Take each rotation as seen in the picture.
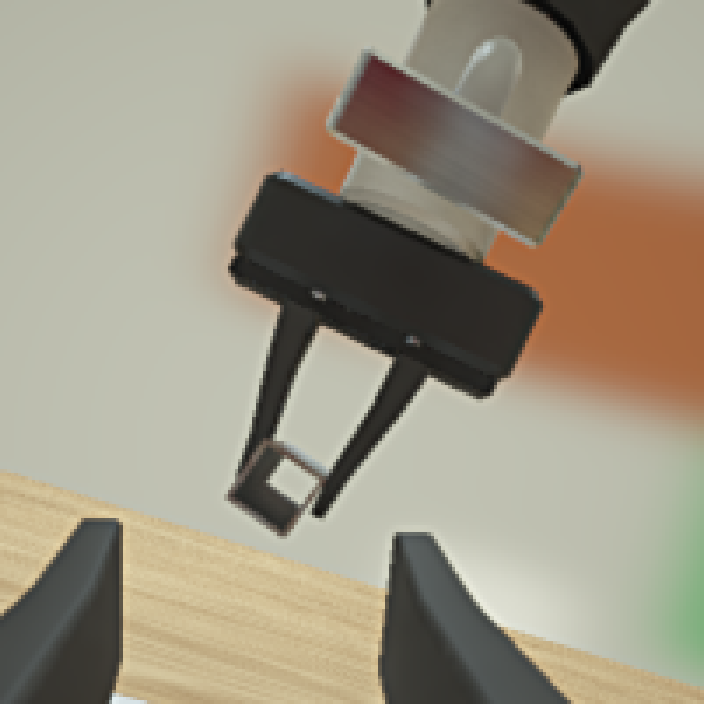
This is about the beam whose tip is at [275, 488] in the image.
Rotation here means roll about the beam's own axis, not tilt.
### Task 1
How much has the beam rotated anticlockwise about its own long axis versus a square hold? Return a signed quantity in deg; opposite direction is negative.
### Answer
-8.7
